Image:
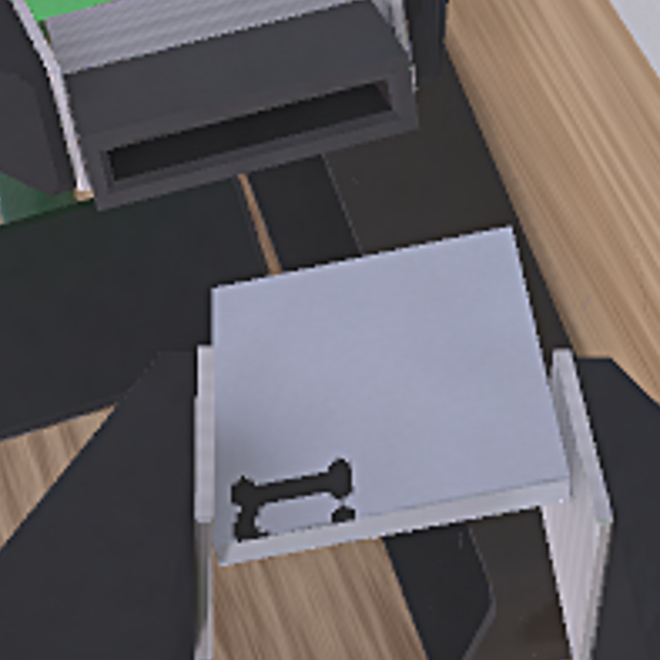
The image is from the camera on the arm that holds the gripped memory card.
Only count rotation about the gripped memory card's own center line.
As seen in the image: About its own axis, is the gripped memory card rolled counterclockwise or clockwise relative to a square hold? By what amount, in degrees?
15° counterclockwise
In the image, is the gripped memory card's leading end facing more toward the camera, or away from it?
Away
